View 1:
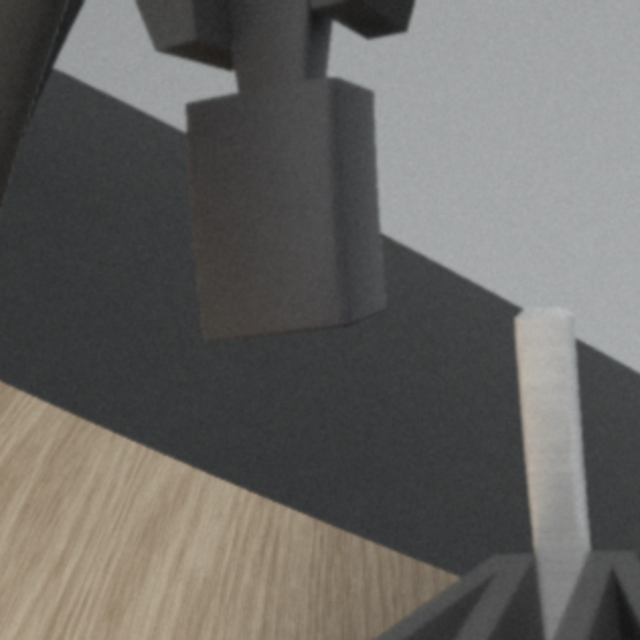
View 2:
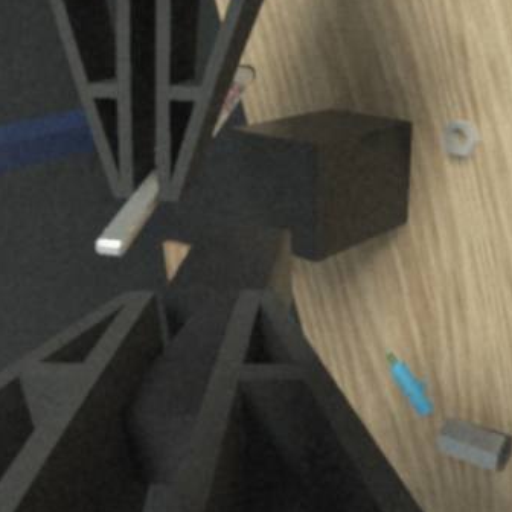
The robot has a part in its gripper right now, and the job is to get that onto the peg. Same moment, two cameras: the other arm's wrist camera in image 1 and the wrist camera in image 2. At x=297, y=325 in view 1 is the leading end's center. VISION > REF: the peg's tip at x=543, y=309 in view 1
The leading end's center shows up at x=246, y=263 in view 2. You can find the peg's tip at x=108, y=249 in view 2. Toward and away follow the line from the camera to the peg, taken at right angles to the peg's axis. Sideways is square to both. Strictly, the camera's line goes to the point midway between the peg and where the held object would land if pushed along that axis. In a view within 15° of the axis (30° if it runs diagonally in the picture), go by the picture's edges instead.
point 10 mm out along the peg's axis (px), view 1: x=537, y=206
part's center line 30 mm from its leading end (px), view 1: x=281, y=39
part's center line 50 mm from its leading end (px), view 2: x=176, y=440
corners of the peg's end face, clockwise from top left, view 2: x=98, y=245, x=118, y=247, x=118, y=254, x=98, y=252
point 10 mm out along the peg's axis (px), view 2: x=90, y=275
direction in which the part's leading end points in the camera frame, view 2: [0.09, -0.42, 0.90]
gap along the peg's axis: 1 mm
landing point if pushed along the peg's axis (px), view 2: x=247, y=262
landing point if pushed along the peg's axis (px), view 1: x=298, y=331

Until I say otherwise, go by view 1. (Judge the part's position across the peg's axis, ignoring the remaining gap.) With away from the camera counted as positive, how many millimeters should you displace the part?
-9 mm

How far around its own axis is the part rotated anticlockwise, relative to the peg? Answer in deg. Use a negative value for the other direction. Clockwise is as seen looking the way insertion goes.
8

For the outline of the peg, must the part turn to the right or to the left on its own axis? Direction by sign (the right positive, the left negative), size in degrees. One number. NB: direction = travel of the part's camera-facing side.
-8

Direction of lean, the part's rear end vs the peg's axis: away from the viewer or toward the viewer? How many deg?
toward, 3 deg

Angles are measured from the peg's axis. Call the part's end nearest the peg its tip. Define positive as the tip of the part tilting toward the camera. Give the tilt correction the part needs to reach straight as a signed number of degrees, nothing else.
3

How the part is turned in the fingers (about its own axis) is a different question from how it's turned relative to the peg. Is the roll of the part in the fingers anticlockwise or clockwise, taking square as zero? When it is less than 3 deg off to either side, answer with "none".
none

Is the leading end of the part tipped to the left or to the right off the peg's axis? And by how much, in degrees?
0 deg

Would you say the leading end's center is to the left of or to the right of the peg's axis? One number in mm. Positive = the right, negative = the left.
-25

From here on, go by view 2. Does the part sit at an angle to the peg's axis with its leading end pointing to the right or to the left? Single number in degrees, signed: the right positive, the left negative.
2
